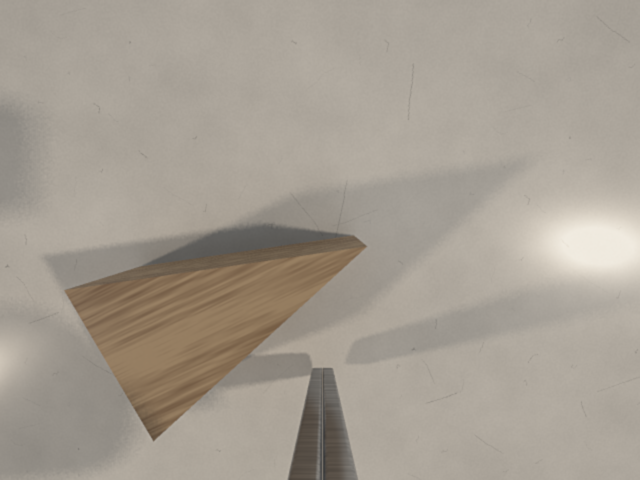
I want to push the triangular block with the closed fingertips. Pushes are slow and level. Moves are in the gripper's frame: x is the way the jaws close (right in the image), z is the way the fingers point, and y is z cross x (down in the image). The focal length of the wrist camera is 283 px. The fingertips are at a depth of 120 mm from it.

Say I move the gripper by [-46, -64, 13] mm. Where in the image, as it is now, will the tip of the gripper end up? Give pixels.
[206, 222]

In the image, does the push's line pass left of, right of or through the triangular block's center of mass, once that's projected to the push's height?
Right of it

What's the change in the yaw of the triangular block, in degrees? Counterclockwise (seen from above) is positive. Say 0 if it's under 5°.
58

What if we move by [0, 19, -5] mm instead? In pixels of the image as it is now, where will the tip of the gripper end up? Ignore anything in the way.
[322, 420]

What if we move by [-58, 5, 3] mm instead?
[190, 378]
